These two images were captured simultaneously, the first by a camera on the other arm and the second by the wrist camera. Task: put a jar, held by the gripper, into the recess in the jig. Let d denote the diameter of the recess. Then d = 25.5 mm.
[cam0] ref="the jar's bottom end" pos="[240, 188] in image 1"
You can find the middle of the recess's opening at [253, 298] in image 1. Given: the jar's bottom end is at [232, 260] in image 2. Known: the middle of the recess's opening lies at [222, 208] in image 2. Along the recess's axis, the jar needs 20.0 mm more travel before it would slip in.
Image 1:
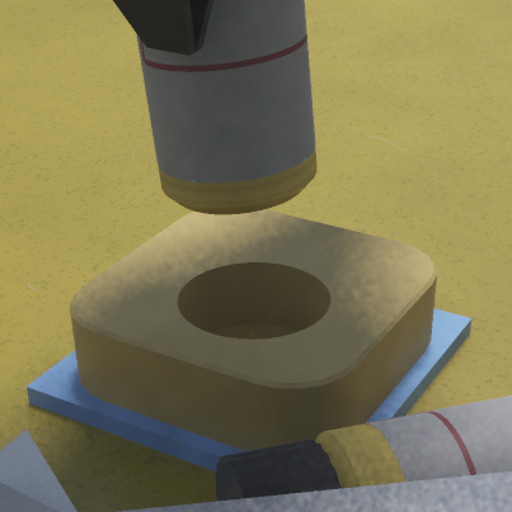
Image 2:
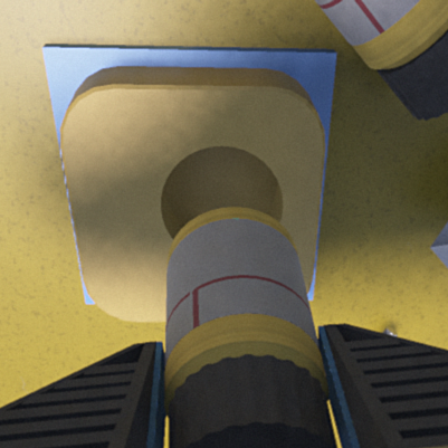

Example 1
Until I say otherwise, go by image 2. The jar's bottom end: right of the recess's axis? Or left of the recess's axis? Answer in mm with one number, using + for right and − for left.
1.0
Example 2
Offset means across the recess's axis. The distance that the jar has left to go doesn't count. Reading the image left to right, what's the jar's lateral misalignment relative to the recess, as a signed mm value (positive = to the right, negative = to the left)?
+1.0 mm
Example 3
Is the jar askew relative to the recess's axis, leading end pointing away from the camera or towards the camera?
towards
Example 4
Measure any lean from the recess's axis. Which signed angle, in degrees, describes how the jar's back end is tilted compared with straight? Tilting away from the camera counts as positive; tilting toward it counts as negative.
+6°
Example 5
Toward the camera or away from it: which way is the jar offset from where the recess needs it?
Away
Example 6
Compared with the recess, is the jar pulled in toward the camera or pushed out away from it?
Pushed out
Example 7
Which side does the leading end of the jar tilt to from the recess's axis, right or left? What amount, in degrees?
0°
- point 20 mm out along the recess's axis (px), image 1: [251, 186]
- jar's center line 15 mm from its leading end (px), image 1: [229, 92]
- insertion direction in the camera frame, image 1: [0.02, 0.82, 0.57]
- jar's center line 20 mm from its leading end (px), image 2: [239, 329]
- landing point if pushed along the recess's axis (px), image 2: [228, 214]
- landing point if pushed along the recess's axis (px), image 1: [243, 299]
